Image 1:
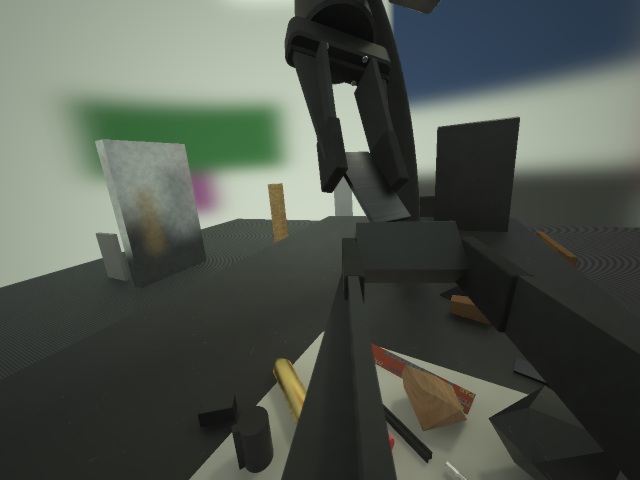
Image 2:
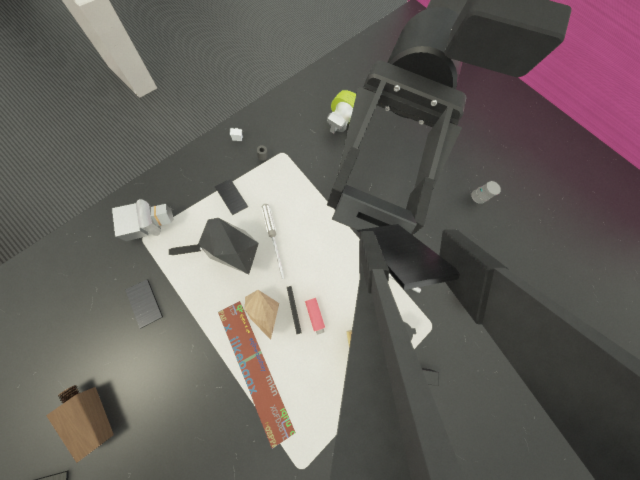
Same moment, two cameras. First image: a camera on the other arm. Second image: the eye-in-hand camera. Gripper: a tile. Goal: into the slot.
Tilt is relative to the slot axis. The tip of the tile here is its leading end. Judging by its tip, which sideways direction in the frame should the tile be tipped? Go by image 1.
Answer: Left

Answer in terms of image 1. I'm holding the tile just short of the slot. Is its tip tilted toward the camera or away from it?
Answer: Away from the camera.

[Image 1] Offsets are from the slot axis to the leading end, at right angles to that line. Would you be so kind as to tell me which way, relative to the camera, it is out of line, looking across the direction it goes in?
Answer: Away from the camera

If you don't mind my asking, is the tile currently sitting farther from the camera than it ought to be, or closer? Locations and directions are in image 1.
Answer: farther

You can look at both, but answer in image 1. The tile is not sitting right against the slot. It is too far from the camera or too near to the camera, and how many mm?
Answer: Too far from the camera, by 2 mm.

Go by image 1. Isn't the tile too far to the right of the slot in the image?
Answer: No

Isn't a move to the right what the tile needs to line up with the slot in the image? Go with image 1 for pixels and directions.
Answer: Yes
